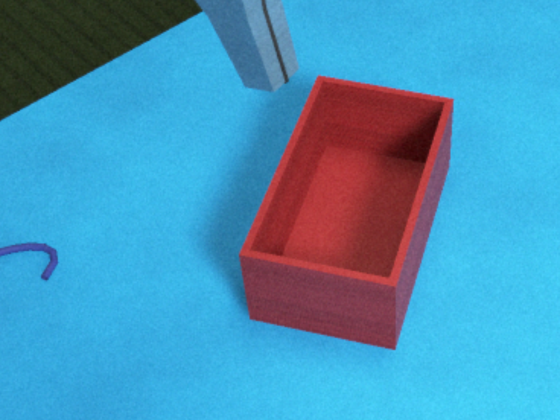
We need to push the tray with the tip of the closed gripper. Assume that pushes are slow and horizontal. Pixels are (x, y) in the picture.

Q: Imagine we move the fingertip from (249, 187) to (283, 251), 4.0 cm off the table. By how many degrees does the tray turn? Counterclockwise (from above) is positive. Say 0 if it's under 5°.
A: 17
